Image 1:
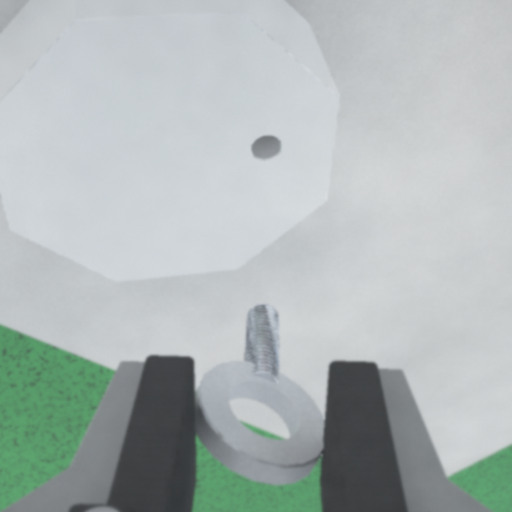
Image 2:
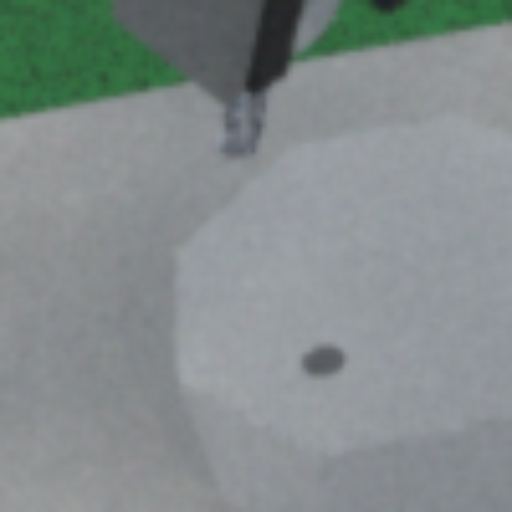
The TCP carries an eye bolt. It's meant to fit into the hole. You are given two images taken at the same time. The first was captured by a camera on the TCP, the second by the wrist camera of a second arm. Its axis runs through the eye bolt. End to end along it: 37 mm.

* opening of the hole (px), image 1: (266, 148)
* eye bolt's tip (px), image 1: (263, 316)
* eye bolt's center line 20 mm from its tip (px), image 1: (260, 389)
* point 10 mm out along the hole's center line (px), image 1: (275, 181)
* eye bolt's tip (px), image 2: (236, 145)
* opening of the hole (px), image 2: (324, 360)
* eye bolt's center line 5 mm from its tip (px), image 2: (242, 120)
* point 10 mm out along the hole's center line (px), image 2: (309, 312)
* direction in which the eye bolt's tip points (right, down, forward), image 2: [-0.26, 0.66, 0.70]
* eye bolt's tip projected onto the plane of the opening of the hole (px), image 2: (284, 303)
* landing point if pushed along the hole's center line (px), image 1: (237, 197)
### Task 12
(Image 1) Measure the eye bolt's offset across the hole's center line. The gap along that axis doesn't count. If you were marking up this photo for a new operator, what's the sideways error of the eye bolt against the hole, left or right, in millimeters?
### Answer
Left, 8.1 mm
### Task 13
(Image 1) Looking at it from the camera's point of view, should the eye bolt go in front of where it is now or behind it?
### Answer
front
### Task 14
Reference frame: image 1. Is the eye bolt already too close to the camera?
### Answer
No
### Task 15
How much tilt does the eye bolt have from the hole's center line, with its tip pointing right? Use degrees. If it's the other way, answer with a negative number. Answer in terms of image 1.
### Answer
+7
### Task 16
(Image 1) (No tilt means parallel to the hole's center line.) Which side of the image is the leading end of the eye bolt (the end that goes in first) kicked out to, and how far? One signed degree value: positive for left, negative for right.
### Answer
-7°
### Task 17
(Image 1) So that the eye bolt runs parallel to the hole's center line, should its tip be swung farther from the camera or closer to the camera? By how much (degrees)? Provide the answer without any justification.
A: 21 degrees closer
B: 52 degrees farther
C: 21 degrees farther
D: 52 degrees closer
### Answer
A
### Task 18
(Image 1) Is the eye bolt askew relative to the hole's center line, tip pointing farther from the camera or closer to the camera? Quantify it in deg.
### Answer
21 degrees farther
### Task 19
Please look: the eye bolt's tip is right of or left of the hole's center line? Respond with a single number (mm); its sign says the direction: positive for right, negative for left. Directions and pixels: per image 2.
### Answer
-3.1
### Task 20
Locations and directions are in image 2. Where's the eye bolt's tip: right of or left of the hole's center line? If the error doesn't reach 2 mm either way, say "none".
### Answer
left
